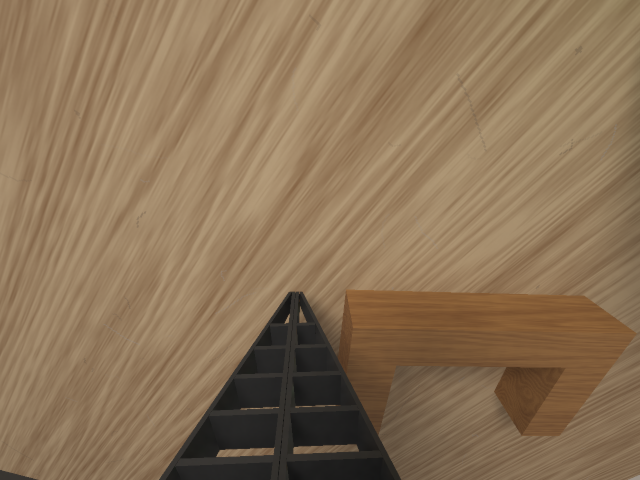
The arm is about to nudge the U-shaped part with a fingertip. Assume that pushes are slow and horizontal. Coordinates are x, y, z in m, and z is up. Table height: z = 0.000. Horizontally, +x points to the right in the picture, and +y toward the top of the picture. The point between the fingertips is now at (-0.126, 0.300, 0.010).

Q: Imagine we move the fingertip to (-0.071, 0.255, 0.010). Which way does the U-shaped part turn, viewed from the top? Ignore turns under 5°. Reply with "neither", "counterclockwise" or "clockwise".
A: counterclockwise

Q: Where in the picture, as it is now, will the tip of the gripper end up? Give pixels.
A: (395, 360)

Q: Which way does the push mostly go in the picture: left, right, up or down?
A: right

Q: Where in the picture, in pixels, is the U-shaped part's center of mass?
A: (464, 354)

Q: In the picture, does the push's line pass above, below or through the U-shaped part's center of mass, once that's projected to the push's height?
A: Below it

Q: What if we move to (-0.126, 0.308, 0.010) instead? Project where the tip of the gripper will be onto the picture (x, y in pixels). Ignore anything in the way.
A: (295, 286)
